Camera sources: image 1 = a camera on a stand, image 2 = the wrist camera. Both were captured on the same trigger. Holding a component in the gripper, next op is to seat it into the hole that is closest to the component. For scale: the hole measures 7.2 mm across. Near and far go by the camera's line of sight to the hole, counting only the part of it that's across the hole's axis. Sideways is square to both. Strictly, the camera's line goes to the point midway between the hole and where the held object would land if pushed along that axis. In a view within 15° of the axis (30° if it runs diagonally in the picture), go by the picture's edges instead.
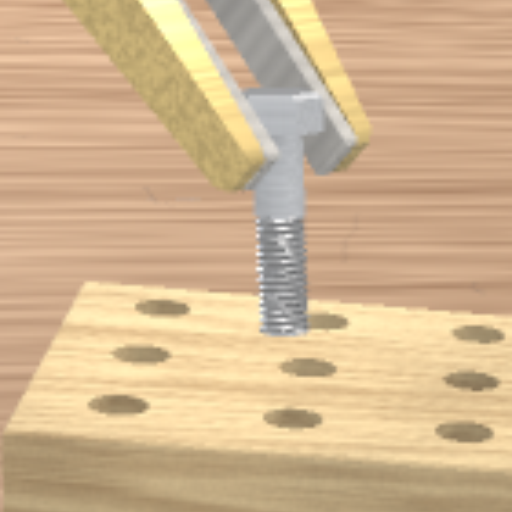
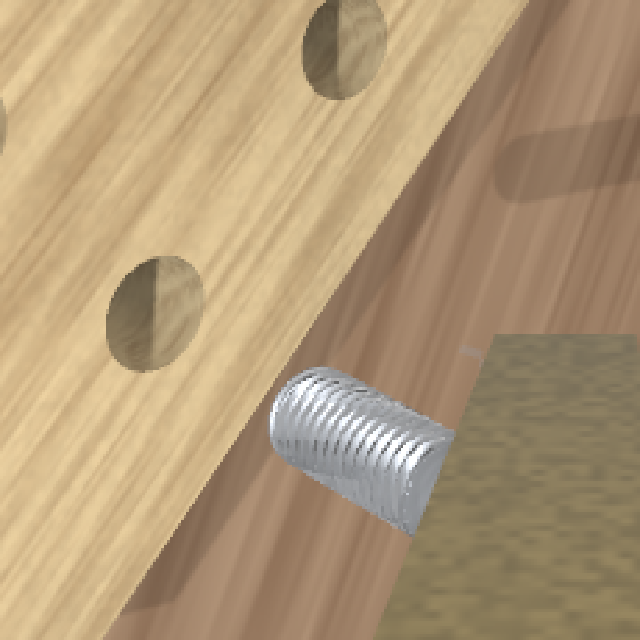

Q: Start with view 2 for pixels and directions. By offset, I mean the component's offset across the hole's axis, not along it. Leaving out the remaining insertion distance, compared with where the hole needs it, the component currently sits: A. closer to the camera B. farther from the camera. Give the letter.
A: B
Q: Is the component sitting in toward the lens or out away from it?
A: out
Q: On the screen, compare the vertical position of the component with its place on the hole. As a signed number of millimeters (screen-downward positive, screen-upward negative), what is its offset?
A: +2 mm
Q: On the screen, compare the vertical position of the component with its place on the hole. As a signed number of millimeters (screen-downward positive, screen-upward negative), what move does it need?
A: -2 mm
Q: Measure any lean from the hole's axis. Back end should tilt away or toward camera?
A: away
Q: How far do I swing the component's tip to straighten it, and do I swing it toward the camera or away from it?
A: 8°, toward the camera
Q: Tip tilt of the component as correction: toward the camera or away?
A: As correction, the tip should be tilted 8° toward the camera.
